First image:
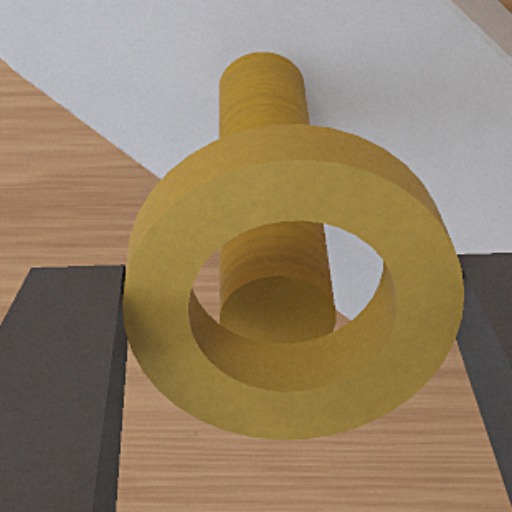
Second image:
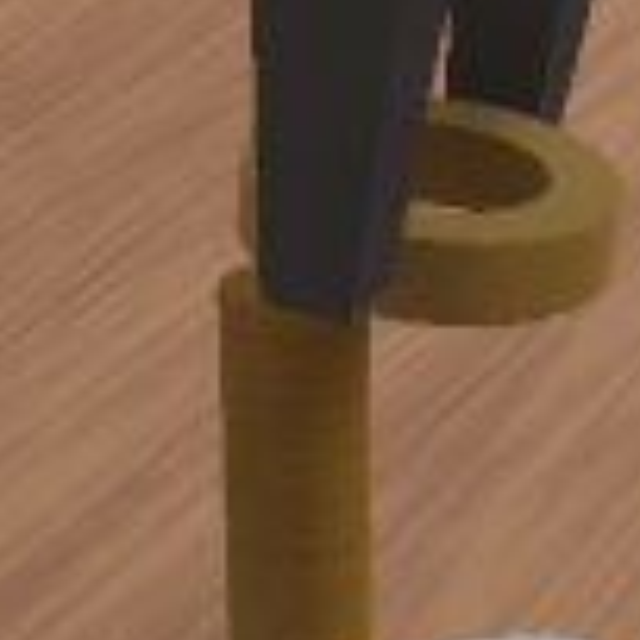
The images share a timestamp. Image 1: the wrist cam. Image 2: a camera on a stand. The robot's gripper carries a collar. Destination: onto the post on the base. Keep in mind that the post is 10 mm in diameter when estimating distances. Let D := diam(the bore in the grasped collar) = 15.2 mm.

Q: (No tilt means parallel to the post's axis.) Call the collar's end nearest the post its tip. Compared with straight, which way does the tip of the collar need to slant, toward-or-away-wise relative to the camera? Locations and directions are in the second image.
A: Toward the camera
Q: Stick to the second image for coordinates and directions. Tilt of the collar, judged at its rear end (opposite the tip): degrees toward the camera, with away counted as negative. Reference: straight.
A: 4.4°
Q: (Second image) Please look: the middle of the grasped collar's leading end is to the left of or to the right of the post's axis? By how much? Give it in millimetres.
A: right, 8.7 mm
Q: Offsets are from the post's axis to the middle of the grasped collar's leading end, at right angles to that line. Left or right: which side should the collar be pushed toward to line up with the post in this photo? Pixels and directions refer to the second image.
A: left
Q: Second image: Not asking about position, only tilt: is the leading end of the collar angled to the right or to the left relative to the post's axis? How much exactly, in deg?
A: left, 6.8 degrees
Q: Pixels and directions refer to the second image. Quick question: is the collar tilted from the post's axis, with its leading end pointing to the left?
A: yes
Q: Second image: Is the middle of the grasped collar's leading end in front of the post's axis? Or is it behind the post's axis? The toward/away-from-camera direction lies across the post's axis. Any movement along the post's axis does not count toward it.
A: in front
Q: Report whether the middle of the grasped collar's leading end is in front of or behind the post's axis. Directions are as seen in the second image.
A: in front
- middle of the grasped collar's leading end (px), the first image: [285, 265]
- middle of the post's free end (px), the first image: [277, 319]
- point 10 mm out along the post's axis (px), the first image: [284, 411]
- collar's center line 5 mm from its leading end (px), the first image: [291, 303]
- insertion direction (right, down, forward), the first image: [0.04, -0.56, 0.83]
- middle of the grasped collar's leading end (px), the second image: [424, 248]
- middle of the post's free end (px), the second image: [293, 283]
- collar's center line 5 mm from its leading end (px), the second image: [433, 177]
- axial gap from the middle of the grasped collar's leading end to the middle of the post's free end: 3.7 mm
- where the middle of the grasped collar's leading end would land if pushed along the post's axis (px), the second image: [424, 302]
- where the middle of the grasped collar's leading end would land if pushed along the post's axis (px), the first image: [283, 234]
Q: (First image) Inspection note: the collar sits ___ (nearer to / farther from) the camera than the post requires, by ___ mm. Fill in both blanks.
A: Nearer to, 9.4 mm
